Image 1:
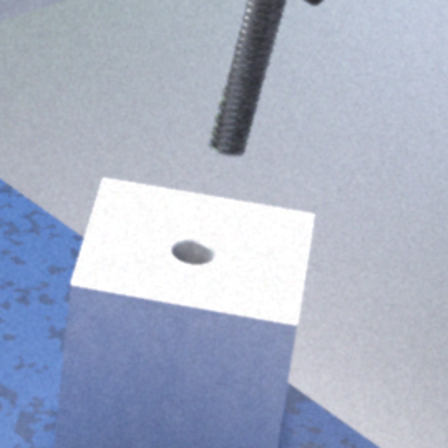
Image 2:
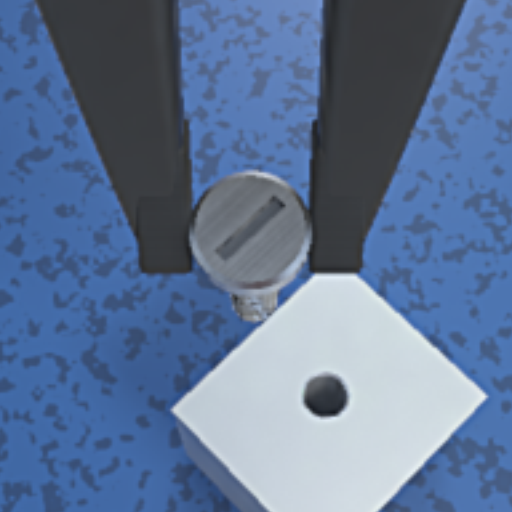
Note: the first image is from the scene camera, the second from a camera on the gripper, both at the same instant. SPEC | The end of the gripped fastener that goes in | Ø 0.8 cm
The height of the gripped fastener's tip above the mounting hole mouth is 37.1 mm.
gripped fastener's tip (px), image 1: [226, 148]
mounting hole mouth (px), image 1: [193, 252]
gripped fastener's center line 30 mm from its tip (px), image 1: [261, 17]
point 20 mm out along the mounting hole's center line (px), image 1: [203, 174]
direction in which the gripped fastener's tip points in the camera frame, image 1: [-0.18, 0.90, 0.41]
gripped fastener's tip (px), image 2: [254, 300]
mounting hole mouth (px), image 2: [325, 395]
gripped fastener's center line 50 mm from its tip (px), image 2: [250, 230]
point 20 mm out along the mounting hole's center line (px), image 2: [332, 371]
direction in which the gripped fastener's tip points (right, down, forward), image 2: [0.01, 0.23, 0.97]
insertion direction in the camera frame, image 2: [0.00, 0.37, 0.93]
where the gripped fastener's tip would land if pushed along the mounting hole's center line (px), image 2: [253, 356]
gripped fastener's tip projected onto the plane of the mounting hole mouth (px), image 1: [205, 297]
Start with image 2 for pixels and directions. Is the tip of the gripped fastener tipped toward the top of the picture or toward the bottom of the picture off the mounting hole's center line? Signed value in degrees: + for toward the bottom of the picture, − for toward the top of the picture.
-8.4
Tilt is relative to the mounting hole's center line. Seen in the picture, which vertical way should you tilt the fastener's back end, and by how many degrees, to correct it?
Up, 8.4°
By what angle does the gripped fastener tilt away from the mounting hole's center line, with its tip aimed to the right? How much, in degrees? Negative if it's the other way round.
+0.8
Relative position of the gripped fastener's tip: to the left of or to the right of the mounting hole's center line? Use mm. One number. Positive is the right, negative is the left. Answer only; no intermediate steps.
-14.5
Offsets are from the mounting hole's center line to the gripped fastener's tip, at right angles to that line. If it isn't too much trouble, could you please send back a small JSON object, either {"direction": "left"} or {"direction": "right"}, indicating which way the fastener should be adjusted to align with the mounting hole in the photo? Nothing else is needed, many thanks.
{"direction": "right"}
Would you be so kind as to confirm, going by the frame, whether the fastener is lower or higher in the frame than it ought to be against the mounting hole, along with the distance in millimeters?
Higher, 8.2 mm
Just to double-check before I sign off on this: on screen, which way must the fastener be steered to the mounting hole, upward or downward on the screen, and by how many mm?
Downward, 8.2 mm
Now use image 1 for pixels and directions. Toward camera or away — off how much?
16.2 mm toward the camera.
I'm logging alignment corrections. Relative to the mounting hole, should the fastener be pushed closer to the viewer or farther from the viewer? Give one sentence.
It should be pushed farther from the viewer.
